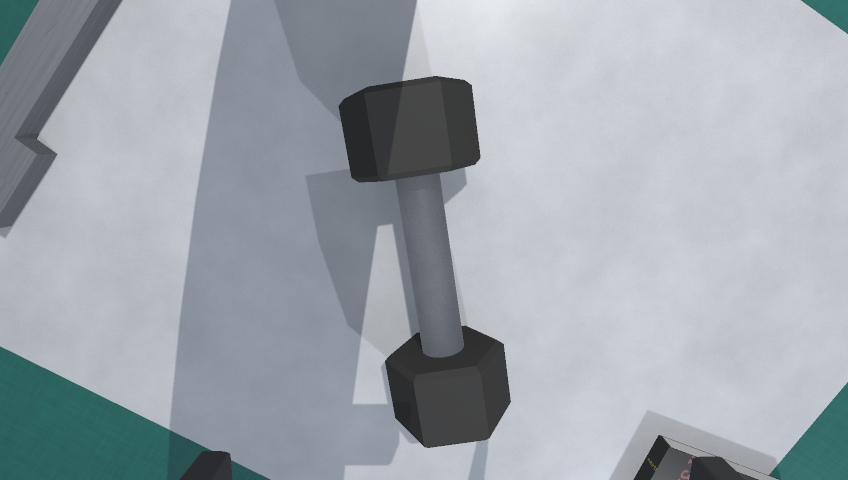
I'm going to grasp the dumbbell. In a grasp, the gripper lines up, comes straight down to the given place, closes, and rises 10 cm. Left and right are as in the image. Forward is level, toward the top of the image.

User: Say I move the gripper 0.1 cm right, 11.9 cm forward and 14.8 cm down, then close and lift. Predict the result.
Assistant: The fingers miss it, and close on air.

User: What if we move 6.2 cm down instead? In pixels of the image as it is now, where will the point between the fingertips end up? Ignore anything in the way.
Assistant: (446, 349)

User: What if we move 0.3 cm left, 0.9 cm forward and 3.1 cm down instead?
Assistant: (440, 368)

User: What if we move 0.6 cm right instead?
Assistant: (488, 471)

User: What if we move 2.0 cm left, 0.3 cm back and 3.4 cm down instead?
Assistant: (384, 399)

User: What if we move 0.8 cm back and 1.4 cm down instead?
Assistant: (456, 460)

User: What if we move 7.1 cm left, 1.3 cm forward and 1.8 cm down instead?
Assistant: (179, 377)
